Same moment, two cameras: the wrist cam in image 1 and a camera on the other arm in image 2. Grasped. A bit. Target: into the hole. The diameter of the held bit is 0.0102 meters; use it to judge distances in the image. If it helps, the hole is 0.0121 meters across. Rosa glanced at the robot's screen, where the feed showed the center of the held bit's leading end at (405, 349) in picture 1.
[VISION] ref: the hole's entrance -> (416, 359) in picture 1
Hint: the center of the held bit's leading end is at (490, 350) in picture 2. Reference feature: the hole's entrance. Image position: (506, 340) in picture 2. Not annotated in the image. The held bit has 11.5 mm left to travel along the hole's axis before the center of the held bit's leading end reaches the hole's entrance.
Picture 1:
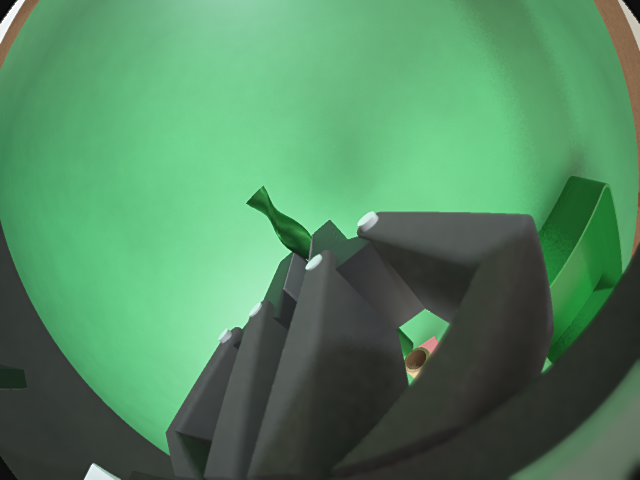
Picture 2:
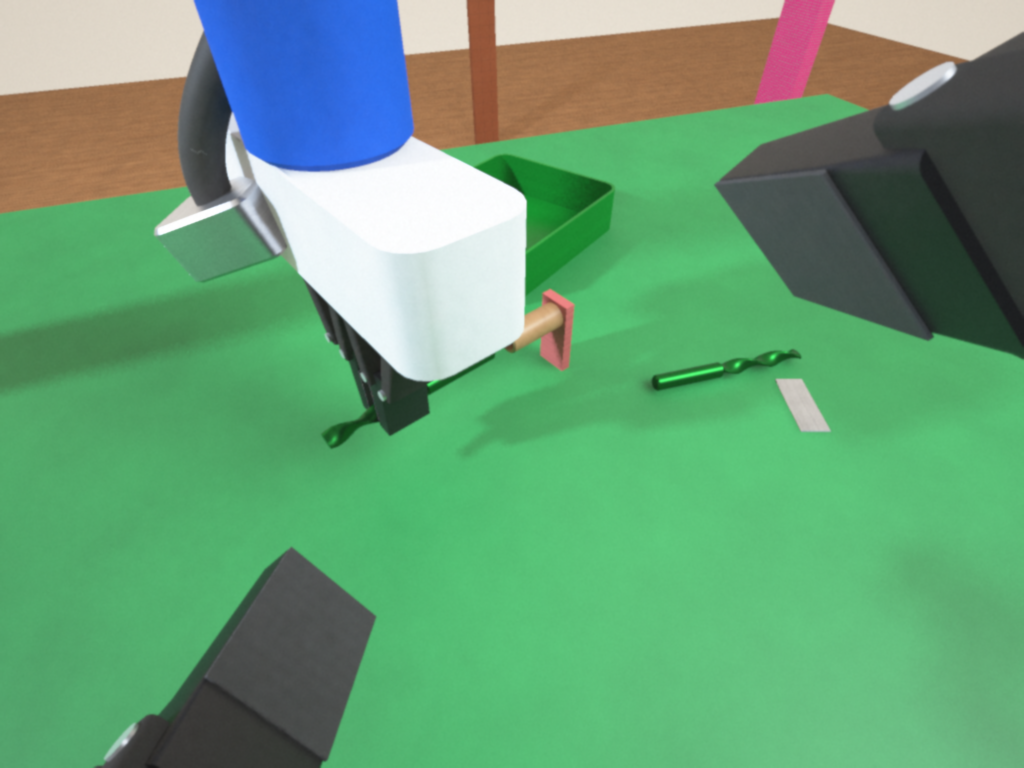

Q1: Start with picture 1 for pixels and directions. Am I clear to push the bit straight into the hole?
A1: Yes. It's lined up and straight, so slide it straight in.
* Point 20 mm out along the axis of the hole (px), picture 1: (397, 341)
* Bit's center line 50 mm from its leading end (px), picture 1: (344, 287)
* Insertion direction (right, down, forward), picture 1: [0.67, 0.71, 0.23]
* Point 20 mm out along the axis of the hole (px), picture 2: (478, 356)
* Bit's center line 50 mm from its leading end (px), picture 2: (415, 391)
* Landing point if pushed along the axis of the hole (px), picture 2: (506, 341)
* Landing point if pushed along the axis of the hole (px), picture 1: (415, 359)
